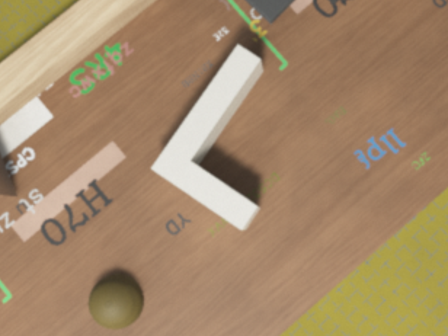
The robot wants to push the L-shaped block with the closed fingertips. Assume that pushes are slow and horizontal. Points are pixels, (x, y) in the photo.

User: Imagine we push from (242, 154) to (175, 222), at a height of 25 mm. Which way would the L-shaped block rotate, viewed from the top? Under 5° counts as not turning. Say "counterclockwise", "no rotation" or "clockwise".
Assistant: clockwise
